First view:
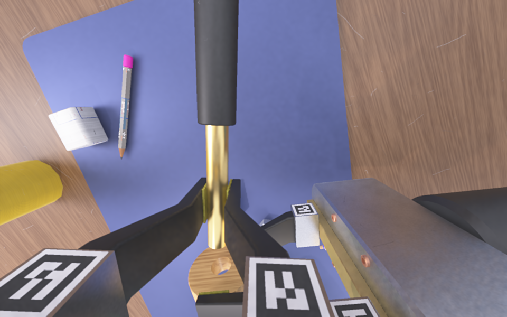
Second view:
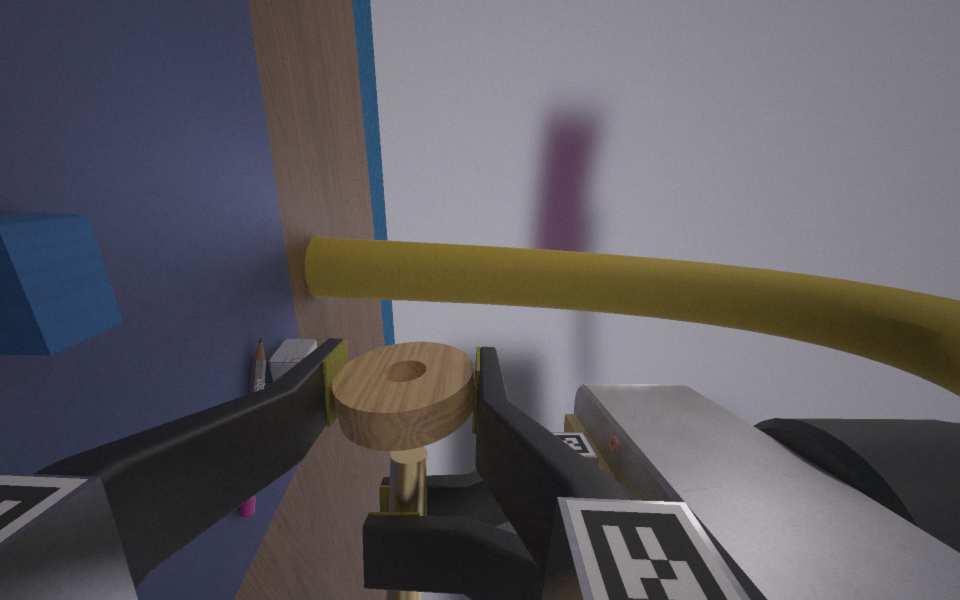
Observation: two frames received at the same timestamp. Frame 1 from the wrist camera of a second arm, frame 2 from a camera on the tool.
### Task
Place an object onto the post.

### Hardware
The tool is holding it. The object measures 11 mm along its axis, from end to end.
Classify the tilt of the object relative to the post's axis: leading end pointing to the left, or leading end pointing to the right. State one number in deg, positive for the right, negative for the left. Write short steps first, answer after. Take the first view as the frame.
Leading end at x=221, y=265
10 mm back along its center line: x=224, y=277
If it were straight, that would be at x=221, y=279
The difference has a component of 3.7 px to the right
At about 1.78 px/mm, that's 3.7 / 1.78 = 2.1 mm
Its back end leans asin(2.1 / 10) = 12° that way, so its leading end points to the left
So: -12

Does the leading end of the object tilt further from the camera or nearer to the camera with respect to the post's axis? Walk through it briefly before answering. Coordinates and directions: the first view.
Leading end at x=221, y=265
10 mm back along its center line: x=224, y=277
If it were straight, that would be at x=221, y=279
The difference has a component of 0.9 px further from the camera
At about 1.52 px/mm, that's 0.9 / 1.52 = 0.6 mm
Its back end leans asin(0.6 / 10) = 3° that way, so its leading end points nearer to the camera
So: nearer

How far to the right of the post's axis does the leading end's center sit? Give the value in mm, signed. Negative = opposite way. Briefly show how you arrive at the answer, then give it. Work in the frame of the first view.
Leading end at x=221, y=265, post at x=217, y=242
Gap along the axis ≈ 15.4 mm
Pushed straight on, it lands at x=221, y=242
Its miss has a component of 3.5 px to the right
Scale that way ≈ 1.91 px/mm
Offset = 3.5 / 1.91 = 1.8 mm
So: 1.8
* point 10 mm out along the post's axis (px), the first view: x=217, y=257
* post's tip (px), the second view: x=409, y=453
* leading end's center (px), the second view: x=409, y=404
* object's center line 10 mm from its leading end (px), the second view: x=405, y=372
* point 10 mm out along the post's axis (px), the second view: x=410, y=420
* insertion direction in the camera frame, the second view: [-0.06, 0.99, 0.13]
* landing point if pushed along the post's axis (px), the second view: x=407, y=456

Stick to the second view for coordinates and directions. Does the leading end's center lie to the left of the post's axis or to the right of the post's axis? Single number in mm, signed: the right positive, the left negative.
-0.5
